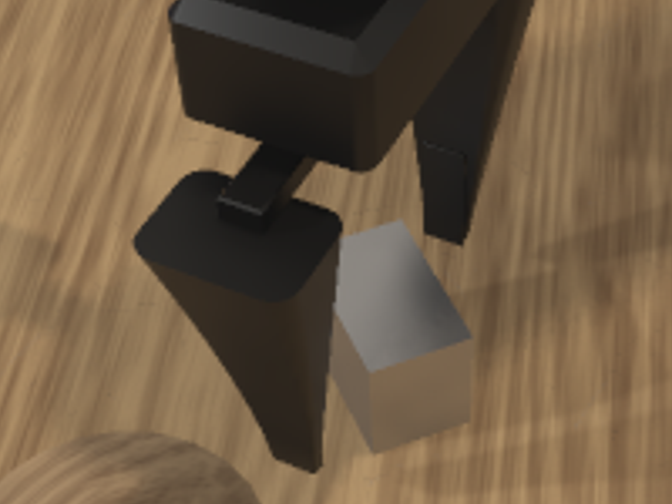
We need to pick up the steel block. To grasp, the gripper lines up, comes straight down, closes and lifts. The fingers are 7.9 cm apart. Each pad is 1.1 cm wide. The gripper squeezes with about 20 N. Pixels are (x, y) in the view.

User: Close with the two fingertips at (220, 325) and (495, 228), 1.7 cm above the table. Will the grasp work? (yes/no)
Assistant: yes
